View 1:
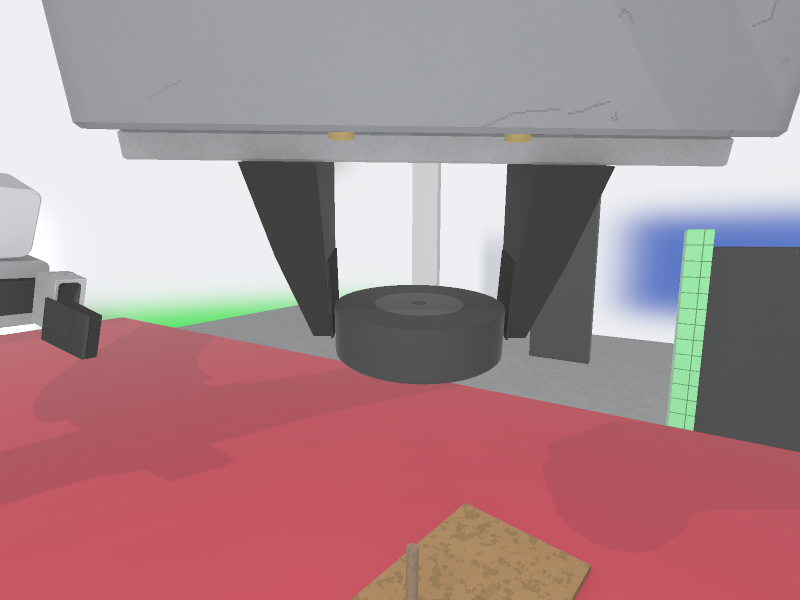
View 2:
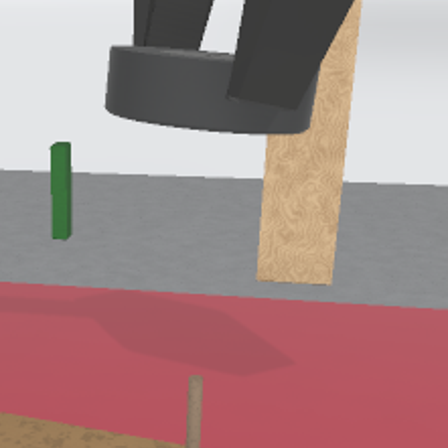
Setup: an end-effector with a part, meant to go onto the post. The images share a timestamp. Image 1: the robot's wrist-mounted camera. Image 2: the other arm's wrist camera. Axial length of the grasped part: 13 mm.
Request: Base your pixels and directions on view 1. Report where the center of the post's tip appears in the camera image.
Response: (412, 547)
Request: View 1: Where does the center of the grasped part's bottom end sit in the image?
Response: (418, 349)
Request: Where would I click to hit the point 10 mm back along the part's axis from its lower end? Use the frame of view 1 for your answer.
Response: (418, 314)
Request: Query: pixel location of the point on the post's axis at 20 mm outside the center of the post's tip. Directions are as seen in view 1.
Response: (412, 486)
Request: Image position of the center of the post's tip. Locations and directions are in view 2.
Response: (195, 377)
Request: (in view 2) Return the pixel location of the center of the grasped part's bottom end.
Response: (205, 120)
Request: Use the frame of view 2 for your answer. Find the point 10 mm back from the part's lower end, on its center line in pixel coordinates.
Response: (212, 72)
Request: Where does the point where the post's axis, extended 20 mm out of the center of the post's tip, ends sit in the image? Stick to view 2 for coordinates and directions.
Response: (199, 300)
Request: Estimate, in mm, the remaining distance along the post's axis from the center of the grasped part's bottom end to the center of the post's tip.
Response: 61 mm
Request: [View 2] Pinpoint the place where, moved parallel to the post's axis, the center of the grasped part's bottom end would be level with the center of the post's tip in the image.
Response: (194, 375)
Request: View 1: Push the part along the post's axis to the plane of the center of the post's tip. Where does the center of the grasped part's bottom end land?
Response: (417, 547)
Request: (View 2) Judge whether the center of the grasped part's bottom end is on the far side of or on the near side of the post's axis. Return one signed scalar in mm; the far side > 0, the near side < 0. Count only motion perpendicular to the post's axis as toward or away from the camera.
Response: +1
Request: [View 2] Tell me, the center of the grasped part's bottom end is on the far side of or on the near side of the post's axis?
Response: far side
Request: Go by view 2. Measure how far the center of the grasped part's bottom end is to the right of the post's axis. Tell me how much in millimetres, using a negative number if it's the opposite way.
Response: 0
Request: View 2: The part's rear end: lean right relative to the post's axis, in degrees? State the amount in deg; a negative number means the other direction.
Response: +5.3
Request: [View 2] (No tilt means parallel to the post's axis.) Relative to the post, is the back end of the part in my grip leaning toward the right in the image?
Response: Yes
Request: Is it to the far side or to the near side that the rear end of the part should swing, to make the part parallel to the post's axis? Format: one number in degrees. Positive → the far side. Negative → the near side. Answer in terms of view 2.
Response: -3.3
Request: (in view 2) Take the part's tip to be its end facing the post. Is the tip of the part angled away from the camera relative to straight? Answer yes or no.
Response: no
